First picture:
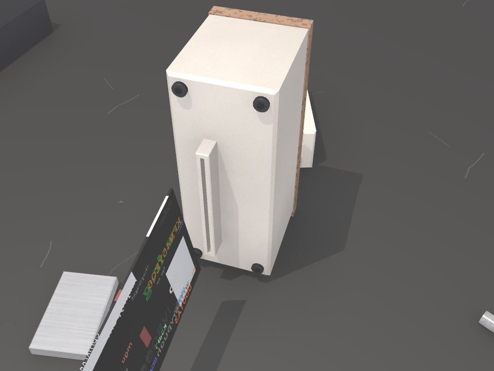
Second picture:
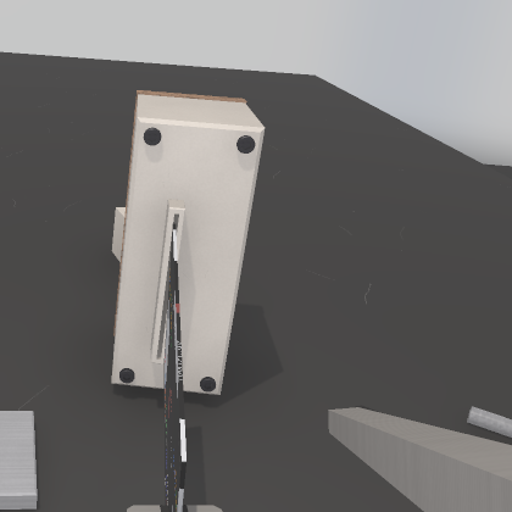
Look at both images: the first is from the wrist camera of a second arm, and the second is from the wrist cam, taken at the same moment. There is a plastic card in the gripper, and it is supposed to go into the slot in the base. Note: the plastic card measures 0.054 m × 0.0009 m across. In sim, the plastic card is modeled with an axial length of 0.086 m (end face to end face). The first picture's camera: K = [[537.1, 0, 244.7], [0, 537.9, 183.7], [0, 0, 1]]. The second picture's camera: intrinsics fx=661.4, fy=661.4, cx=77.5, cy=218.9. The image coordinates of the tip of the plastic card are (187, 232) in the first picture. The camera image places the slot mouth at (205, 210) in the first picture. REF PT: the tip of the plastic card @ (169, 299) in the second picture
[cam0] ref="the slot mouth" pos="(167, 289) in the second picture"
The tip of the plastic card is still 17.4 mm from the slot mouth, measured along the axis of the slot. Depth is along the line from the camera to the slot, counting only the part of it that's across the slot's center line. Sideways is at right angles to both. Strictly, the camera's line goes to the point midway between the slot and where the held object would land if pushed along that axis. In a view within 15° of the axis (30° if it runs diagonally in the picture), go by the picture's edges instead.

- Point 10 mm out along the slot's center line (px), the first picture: (196, 227)
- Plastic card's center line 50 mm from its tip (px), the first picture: (130, 360)
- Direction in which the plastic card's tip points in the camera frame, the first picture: [0.30, -0.76, 0.57]
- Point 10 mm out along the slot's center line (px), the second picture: (168, 303)
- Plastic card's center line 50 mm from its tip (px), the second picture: (172, 420)
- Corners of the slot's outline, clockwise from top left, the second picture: (174, 215), (179, 216), (161, 358), (156, 357)
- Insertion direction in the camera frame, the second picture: [0.09, -0.35, 0.93]
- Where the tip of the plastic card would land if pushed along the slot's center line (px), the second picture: (167, 275)
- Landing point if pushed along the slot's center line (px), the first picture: (203, 200)
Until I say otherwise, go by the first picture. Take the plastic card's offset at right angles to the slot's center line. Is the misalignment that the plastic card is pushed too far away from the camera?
No
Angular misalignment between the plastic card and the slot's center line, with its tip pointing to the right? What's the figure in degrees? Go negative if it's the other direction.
-3
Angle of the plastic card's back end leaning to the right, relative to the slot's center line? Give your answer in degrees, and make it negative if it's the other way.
3
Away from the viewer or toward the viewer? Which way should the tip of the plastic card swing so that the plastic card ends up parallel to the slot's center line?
Away
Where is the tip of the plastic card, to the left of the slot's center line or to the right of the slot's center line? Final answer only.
Left
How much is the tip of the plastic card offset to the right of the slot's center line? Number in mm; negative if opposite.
-2
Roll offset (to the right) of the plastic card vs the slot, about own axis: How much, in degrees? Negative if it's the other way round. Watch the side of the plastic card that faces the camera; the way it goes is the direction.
-4
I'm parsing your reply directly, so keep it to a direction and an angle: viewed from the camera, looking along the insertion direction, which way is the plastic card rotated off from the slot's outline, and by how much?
counterclockwise 4°
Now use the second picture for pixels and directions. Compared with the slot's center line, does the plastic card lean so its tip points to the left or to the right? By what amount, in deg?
Right, 2 deg
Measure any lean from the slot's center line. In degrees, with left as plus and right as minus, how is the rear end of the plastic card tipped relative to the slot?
+2°
